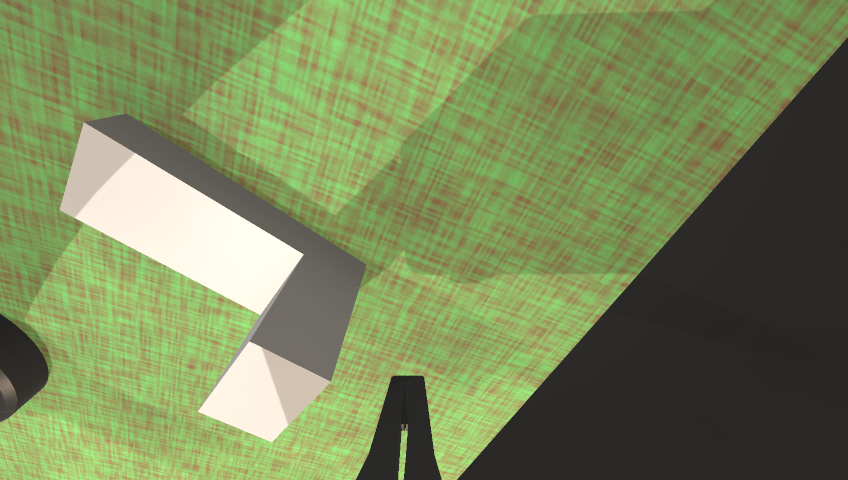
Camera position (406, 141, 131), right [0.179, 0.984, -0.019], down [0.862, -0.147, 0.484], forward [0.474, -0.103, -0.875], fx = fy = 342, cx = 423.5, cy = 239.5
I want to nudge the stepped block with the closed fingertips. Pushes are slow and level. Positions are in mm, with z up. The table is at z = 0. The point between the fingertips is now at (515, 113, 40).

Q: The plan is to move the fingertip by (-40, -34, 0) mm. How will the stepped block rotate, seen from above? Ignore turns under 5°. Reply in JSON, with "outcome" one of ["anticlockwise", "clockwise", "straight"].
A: {"outcome": "anticlockwise"}

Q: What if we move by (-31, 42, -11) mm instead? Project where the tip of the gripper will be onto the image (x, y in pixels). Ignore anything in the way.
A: (506, 284)

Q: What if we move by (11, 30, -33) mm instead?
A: (478, 330)
